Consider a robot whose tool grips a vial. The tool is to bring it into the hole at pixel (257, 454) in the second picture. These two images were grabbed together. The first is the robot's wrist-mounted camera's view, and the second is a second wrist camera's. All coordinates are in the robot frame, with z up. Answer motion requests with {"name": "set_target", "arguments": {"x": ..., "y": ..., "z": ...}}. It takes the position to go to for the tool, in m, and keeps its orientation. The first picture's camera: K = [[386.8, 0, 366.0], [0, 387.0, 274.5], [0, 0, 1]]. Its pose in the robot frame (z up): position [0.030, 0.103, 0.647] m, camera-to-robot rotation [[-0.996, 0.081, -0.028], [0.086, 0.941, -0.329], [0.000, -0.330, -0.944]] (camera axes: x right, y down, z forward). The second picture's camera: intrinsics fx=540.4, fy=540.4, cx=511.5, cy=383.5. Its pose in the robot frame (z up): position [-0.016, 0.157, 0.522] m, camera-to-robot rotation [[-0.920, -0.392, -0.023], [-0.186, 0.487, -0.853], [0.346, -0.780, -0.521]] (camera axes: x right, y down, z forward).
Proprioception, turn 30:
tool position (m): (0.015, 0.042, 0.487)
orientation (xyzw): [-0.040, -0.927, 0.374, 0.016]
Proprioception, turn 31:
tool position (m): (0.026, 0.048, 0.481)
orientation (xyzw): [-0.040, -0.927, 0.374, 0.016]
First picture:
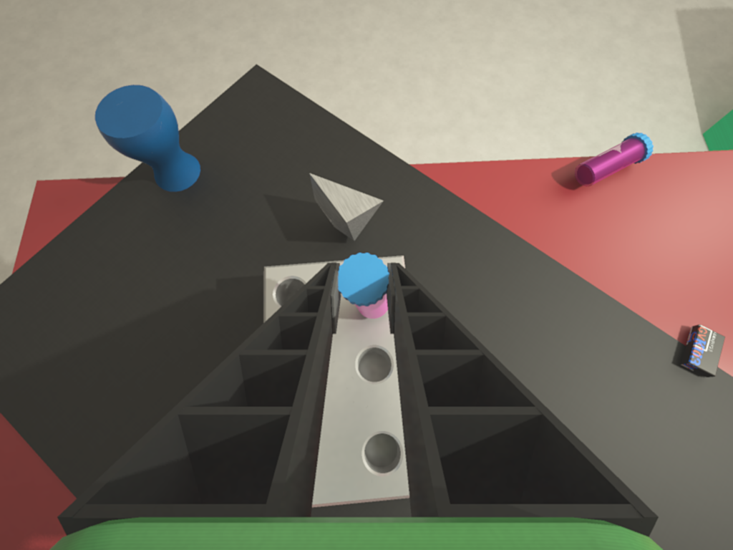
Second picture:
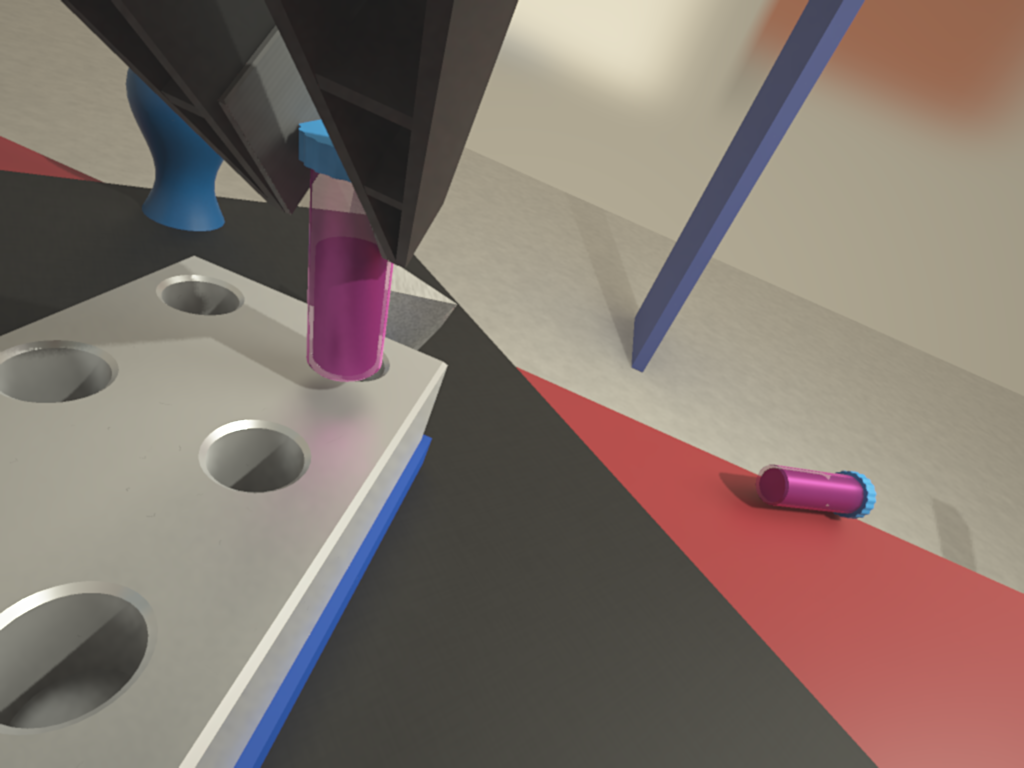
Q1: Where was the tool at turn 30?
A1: (0.015, 0.042, 0.487)

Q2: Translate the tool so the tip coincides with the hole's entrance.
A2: {"name": "set_target", "arguments": {"x": 0.028, "y": 0.080, "z": 0.475}}

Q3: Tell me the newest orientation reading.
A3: [-0.040, -0.927, 0.374, 0.016]
